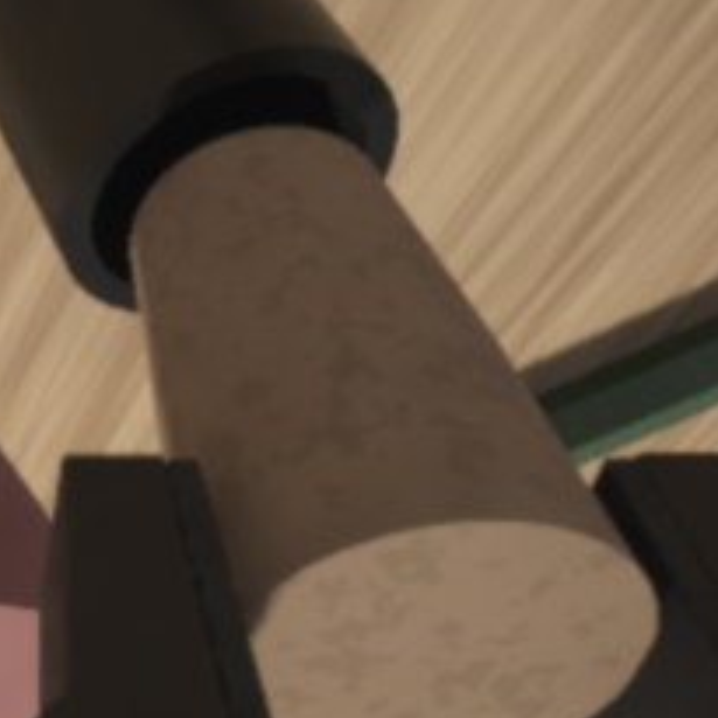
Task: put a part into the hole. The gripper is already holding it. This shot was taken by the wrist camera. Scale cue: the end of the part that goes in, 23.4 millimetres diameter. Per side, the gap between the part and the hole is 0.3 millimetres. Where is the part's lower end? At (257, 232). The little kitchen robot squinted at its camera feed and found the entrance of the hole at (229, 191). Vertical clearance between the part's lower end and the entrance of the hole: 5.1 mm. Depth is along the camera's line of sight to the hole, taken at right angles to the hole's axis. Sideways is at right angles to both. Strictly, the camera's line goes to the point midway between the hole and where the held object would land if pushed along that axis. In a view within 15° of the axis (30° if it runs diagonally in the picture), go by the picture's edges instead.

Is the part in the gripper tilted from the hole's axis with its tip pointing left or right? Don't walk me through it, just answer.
right
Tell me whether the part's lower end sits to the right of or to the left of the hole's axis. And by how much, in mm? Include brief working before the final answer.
Tip at (257, 232), hole at (229, 191)
Gap along the axis ≈ 5.1 mm
Pushed straight in, it lands at (230, 189)
Its miss has a component of 1.9 px right
Scale that way ≈ 12.57 px/mm
Offset = 1.9 / 12.57 = 0.2 mm
So: 0.2 mm right
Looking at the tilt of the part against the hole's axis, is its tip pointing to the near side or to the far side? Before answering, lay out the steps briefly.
If it were straight, the part would be seen about 53° from end-on
It's seen about 41° from end-on
Its rear end leans 53 - 41 = 12° to the near side, so its tip points to the far side
So: far side
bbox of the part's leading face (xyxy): [131, 127, 387, 325]
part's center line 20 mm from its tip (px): (328, 411)
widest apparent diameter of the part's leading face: 262 px
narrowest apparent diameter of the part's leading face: 190 px
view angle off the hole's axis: 51°
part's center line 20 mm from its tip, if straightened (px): (382, 426)
